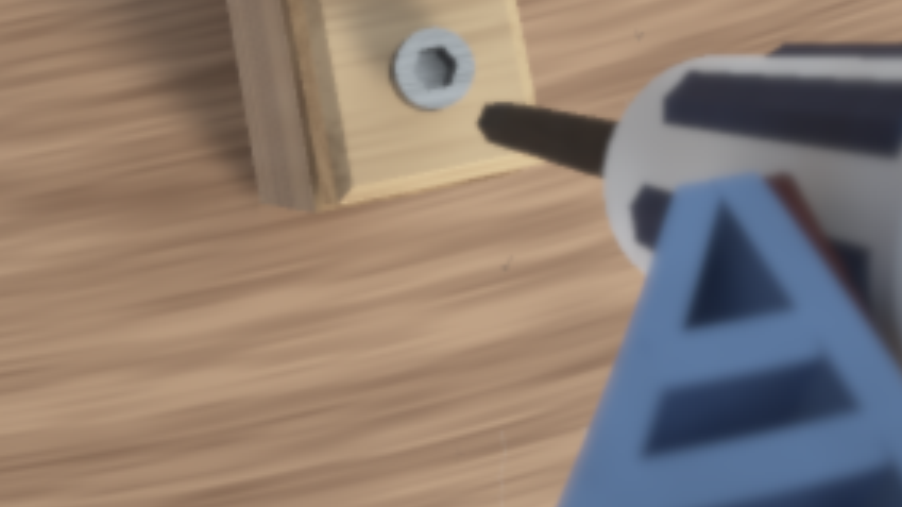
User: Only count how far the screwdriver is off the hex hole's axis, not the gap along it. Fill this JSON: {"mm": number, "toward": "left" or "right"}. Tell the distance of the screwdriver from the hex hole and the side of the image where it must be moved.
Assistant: {"mm": 4.2, "toward": "left"}

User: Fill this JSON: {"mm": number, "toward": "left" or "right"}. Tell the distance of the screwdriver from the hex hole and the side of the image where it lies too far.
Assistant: {"mm": 4.2, "toward": "right"}

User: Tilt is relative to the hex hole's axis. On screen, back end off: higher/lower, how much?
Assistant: Lower, 7°

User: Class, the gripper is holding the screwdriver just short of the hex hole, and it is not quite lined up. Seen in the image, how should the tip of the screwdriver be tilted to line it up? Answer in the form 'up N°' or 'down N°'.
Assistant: down 7°

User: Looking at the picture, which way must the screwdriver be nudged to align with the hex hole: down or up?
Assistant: Up
